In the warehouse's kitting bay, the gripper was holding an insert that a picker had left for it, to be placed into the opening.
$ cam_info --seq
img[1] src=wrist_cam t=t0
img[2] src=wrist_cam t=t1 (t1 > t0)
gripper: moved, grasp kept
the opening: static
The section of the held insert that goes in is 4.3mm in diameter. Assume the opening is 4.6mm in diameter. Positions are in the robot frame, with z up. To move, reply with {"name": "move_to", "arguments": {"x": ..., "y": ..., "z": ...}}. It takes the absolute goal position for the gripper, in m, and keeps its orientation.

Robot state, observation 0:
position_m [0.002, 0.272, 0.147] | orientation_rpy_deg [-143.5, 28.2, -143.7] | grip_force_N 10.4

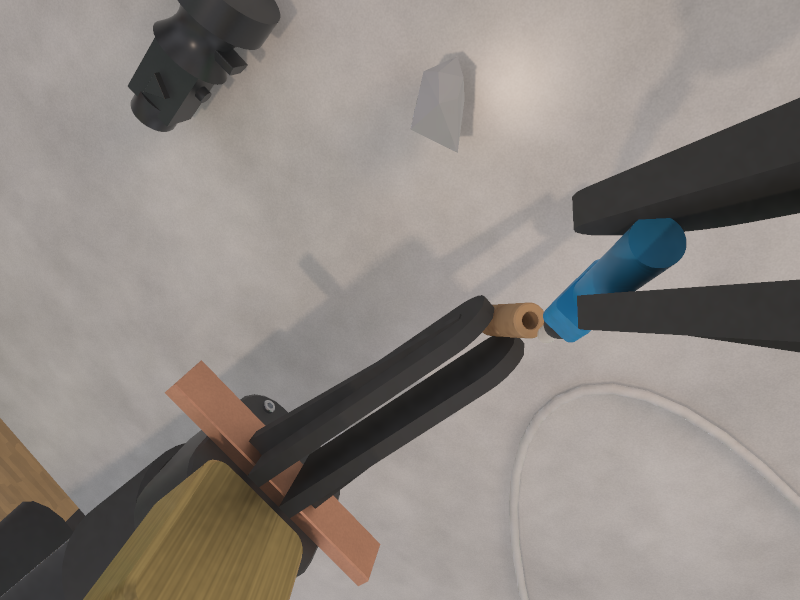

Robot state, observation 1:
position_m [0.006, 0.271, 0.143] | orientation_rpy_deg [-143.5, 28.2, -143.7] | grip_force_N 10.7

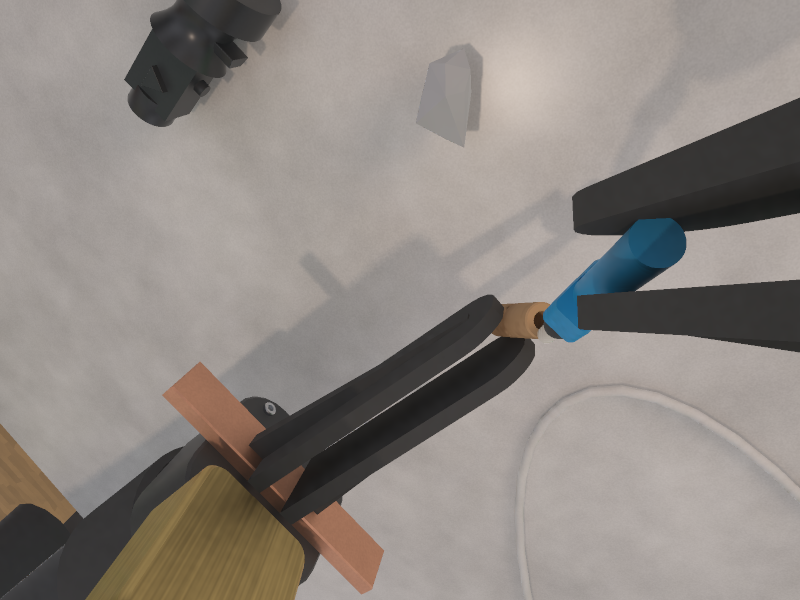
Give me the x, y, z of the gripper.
[0.006, 0.271, 0.143]

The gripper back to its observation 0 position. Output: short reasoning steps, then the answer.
Now at [0.006, 0.271, 0.143]
Move by [-0.004, 0.001, 0.004]
x: 0.006 - 0.004 = 0.002
y: 0.271 + 0.001 = 0.272
z: 0.143 + 0.004 = 0.147
So: {"name": "move_to", "arguments": {"x": 0.002, "y": 0.272, "z": 0.147}}

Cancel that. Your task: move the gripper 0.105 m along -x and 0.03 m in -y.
{"name": "move_to", "arguments": {"x": -0.099, "y": 0.241, "z": 0.143}}
